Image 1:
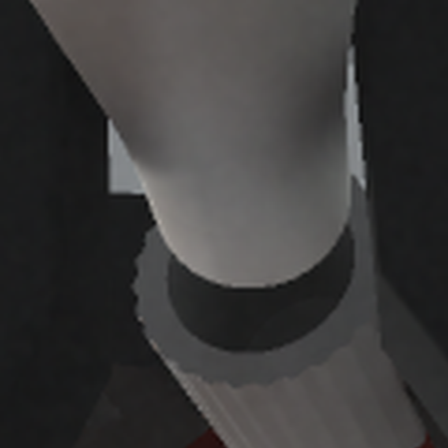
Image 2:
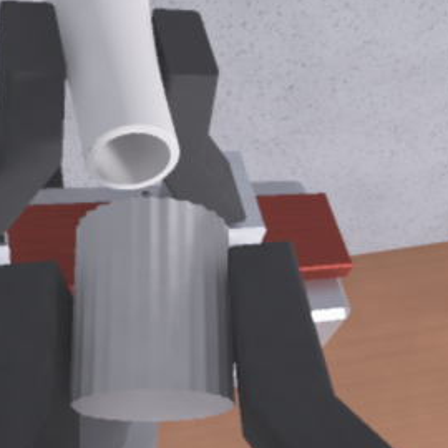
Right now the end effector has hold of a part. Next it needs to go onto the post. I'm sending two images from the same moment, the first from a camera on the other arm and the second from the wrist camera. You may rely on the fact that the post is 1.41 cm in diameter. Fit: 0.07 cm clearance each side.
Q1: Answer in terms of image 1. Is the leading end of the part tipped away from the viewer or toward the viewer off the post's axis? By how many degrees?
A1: Away, 11°

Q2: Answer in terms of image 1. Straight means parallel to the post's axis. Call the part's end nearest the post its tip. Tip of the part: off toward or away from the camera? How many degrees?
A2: Away, 11°

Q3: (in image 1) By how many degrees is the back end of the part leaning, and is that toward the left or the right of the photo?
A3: 8°, toward the right.

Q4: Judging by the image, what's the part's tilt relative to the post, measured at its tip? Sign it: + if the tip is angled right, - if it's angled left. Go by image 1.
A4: -8°

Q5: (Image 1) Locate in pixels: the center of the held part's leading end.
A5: (260, 263)

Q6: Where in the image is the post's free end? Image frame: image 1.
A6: (253, 196)

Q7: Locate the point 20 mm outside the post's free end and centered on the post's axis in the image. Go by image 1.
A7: (274, 288)

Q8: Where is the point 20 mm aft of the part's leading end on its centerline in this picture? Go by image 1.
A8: (317, 368)

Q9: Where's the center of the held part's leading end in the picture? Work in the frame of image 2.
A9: (153, 234)

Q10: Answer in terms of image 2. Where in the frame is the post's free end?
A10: (132, 160)

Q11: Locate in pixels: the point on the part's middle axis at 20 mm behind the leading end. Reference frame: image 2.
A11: (153, 372)

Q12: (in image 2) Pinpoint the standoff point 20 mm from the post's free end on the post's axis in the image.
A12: (158, 274)

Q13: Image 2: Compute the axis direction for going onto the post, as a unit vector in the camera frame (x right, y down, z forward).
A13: [-0.23, -0.88, 0.41]

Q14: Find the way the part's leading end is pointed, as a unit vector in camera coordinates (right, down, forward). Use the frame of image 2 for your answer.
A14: [-0.03, -0.95, 0.31]

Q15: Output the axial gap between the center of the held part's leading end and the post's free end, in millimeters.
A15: 13.3 mm

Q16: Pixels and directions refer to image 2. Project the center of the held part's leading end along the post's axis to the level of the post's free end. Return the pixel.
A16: (137, 161)

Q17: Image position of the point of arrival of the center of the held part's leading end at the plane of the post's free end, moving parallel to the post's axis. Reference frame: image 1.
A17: (244, 199)
